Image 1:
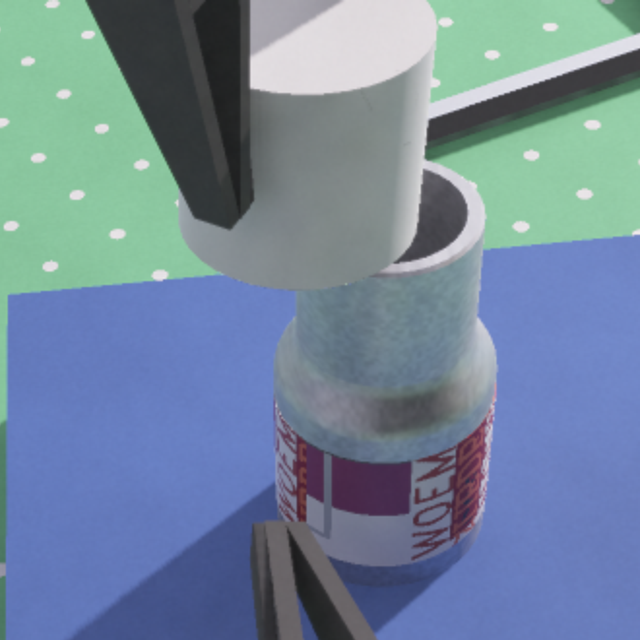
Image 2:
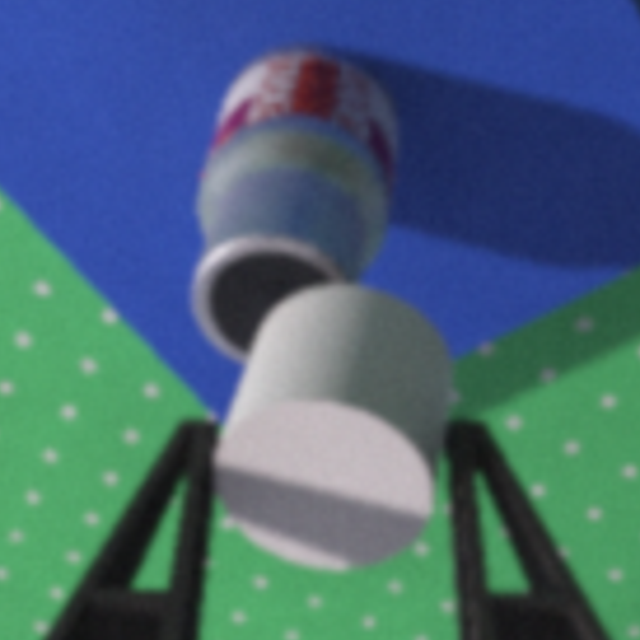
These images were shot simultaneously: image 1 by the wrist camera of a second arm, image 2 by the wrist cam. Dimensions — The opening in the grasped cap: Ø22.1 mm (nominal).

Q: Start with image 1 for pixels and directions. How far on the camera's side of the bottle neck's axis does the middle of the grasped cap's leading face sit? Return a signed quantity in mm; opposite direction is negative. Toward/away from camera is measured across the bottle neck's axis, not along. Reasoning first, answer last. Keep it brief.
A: Image 1: leading end at [297, 219], bottle neck at [389, 212]
Image 2: leading end at [354, 368], bottle neck at [274, 307]
Let g be the gap along the axis, d the offset away from image 1's camera, and s the offset to the right in image 1
s ≈ -9.7 mm
In image 1 it looks -0.7 mm out along the axis: 0.78 g + 0.63 d + 0.02 s = -0.7
In image 2 it looks 11.1 mm across the axis (right is positive): -0.77 d - 0.64 s = 11.1
Solving: g = 4.5 mm, d = -6.4 mm
Answer: 6.4

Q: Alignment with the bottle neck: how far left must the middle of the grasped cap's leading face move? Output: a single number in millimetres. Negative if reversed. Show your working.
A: Leading end at [297, 219], bottle neck at [389, 212]
Gap along the axis ≈ 4.5 mm
Pushed straight on, it lands at [297, 252]
Its miss has a component of 91.1 px left
Scale that way ≈ 9.41 px/mm
Offset = 91.1 / 9.41 = 9.7 mm
Answer: -9.7

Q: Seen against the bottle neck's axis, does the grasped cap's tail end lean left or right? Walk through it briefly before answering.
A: Leading end at [297, 219]
20 mm back along its center line: [304, 48]
If it were straight, that would be at [294, 56]
The difference has a component of 9.8 px right
At about 10.4 px/mm, that's 9.8 / 10.4 = 0.9 mm
Its tail end leans asin(0.9 / 20) = 3° that way, so its leading end points left
Answer: Right

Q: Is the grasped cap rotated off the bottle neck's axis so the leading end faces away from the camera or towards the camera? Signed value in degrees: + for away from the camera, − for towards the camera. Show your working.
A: If it were straight, the grasped cap would be seen about 51° from end-on
It's seen about 55° from end-on
Its tail end leans 55 - 51 = 4° away from the camera, so its leading end points towards the camera
Answer: -4
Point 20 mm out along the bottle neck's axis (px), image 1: [394, 53]
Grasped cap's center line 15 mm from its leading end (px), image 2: [333, 446]
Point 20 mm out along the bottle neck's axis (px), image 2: [254, 409]
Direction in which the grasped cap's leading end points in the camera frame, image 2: [0.17, -0.65, 0.74]
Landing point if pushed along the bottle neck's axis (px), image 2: [356, 347]

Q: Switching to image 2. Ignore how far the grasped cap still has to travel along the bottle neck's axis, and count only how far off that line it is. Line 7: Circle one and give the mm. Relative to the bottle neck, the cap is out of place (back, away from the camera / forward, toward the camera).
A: Back, away from the camera, 4.0 mm
